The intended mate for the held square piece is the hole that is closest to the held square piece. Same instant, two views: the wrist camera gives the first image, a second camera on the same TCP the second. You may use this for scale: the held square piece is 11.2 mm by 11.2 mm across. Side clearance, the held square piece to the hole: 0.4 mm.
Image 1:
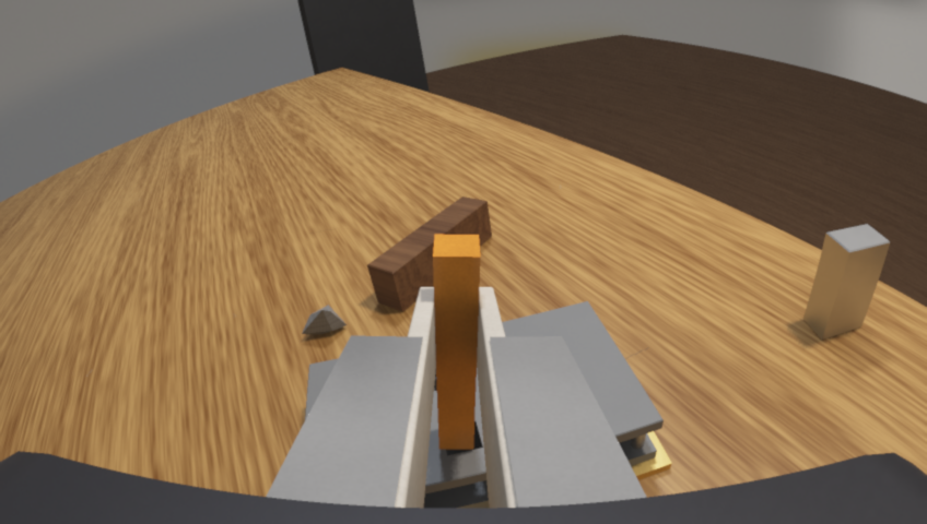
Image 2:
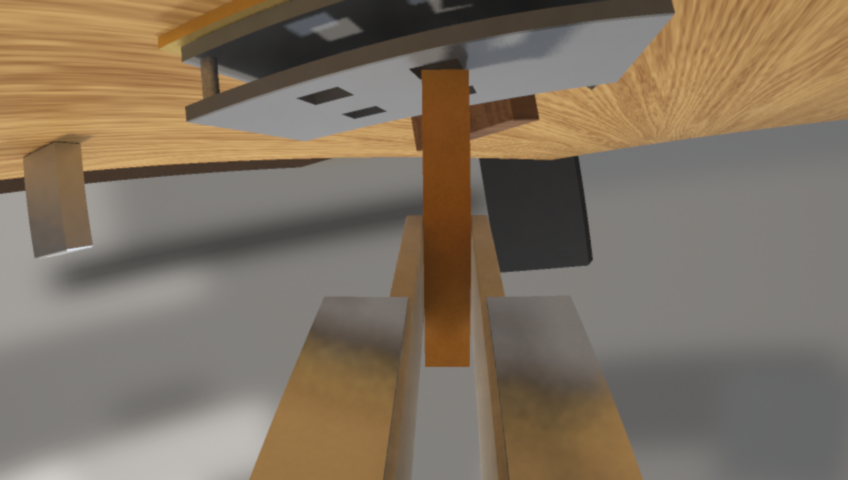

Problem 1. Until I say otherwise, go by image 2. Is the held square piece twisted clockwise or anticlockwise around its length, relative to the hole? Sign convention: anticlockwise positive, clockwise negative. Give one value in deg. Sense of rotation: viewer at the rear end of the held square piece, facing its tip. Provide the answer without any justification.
-10
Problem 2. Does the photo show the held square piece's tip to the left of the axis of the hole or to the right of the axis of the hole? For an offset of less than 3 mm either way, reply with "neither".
neither
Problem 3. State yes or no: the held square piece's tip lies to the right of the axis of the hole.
Yes
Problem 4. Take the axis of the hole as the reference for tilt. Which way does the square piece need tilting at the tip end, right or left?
Left
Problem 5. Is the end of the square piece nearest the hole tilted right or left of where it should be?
right
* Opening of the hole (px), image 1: [461, 438]
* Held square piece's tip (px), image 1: [456, 436]
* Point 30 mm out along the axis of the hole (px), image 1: [447, 376]
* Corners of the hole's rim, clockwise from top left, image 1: [441, 428], [475, 420], [483, 447], [447, 455]
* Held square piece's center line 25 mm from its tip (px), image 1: [456, 383]
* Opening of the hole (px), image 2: [437, 69]
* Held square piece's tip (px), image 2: [445, 75]
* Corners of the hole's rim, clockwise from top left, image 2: [408, 68], [457, 58], [464, 70], [419, 79]
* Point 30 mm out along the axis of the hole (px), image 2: [457, 186]
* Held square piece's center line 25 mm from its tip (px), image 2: [446, 174]
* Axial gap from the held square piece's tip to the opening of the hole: 2.0 mm
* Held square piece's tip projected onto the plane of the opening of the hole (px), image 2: [443, 67]
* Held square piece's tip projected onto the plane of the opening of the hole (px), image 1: [457, 439]
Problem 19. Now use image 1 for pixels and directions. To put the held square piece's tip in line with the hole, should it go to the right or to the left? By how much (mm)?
Right, 1.7 mm
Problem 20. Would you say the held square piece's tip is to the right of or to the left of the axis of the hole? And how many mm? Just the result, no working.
Left, 1.7 mm
